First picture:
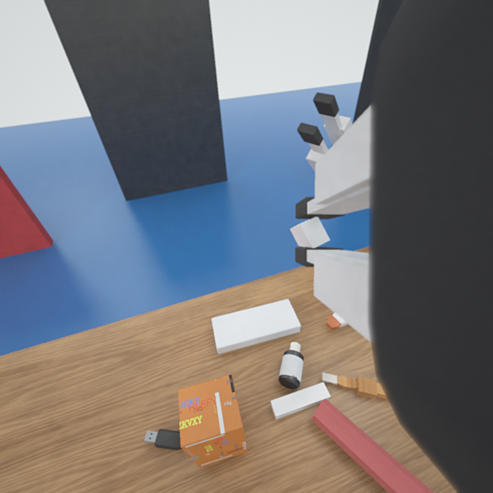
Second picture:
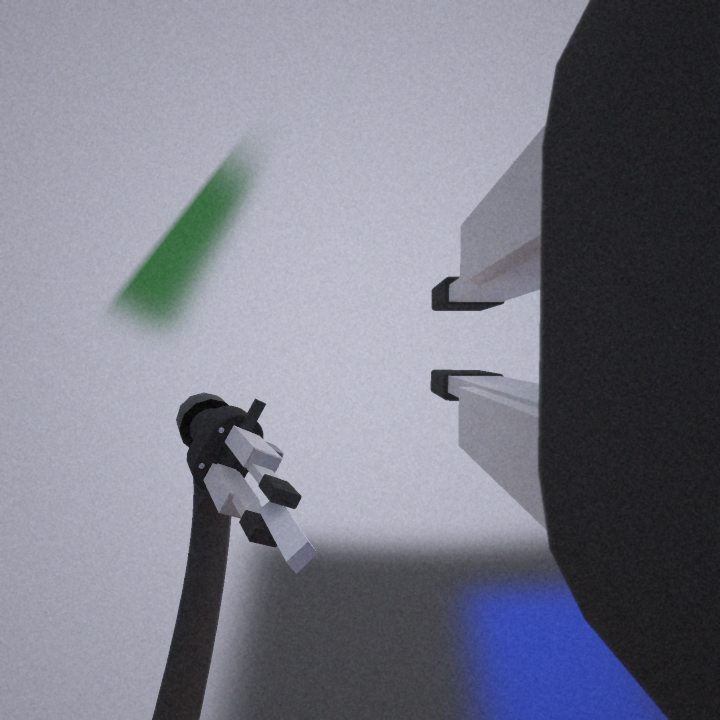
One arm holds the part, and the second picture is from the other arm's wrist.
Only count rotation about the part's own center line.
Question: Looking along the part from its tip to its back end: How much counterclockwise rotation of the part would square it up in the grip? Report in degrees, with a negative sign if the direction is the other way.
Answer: 27.7
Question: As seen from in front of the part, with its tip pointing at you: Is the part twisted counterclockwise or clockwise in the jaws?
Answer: clockwise
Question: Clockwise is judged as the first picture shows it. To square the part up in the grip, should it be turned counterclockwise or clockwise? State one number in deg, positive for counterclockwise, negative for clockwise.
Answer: -27.7
